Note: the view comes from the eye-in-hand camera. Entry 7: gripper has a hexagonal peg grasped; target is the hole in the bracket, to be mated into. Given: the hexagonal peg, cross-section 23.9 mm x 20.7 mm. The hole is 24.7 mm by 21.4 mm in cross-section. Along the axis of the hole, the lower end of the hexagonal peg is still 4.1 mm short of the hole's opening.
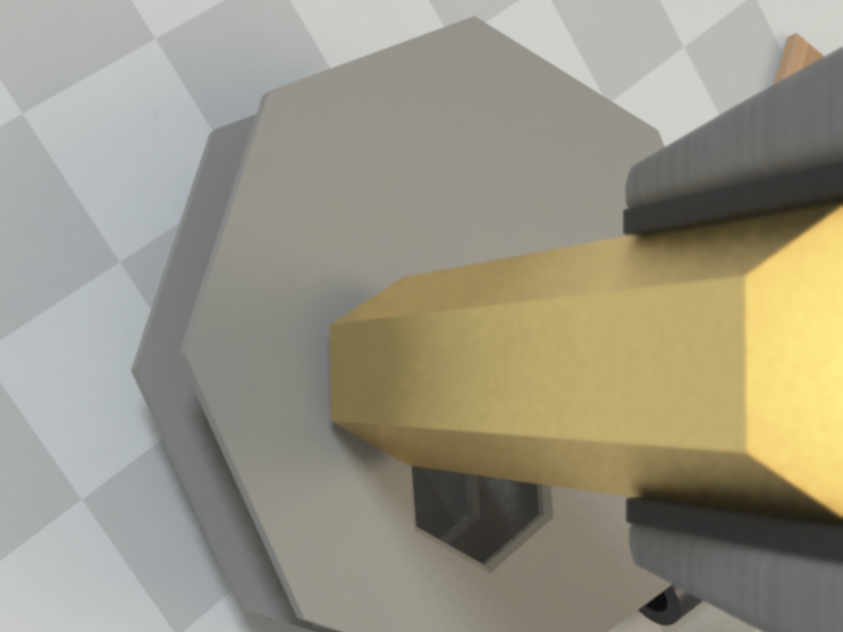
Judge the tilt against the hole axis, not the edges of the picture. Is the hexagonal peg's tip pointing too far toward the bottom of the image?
No
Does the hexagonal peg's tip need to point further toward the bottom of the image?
Yes
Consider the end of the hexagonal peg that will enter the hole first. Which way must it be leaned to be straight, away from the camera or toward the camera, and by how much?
Toward the camera, 7°
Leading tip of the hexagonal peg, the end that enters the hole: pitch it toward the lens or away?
Toward the lens
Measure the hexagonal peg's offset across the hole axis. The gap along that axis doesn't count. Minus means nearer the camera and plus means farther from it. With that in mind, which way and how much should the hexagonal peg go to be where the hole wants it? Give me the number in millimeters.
+13.1 mm
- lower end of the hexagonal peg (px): (405, 371)
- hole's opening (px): (482, 474)
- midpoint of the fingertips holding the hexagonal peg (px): (651, 366)
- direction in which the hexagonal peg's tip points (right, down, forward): [-0.36, -0.02, 0.93]
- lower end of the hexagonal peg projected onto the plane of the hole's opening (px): (387, 374)
